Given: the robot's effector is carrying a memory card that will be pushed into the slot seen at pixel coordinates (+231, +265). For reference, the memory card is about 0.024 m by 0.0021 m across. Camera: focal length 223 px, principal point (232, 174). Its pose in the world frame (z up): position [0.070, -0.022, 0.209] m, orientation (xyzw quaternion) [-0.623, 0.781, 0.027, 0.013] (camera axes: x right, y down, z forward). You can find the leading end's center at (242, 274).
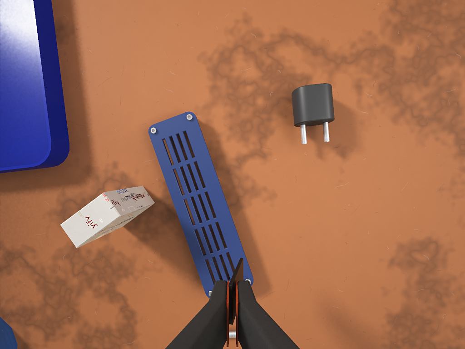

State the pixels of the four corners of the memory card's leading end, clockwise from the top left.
(240, 257), (243, 257), (243, 290), (240, 289)
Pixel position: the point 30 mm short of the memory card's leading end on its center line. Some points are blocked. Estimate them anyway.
(231, 302)
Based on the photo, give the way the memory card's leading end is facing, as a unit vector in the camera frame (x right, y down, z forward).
[0.24, -0.12, 0.96]
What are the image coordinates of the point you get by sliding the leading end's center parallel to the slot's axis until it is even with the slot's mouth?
(242, 252)
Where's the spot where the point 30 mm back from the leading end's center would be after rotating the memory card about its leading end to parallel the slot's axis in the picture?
(241, 299)
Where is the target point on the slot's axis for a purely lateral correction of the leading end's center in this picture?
(228, 291)
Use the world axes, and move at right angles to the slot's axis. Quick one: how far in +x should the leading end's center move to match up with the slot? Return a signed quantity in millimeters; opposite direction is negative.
-10.1
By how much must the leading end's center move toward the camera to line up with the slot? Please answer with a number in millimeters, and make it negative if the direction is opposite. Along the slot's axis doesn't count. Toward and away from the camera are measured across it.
-13.3
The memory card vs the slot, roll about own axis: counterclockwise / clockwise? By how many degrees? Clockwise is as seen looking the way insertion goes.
Clockwise, 19.5°
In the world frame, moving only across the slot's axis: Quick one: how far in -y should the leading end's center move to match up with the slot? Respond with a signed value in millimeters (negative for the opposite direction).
-12.0
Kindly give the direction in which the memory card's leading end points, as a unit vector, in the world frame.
[0.05, -0.20, -0.98]
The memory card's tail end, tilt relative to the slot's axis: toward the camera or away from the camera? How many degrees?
Away, 6.1°
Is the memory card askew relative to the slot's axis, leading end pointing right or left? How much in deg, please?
Right, 10.5°
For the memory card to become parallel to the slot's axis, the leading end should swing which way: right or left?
Left
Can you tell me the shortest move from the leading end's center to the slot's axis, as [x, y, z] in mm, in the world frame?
[-10.1, 12.0, 0.0]
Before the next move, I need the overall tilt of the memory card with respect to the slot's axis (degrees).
12.1°
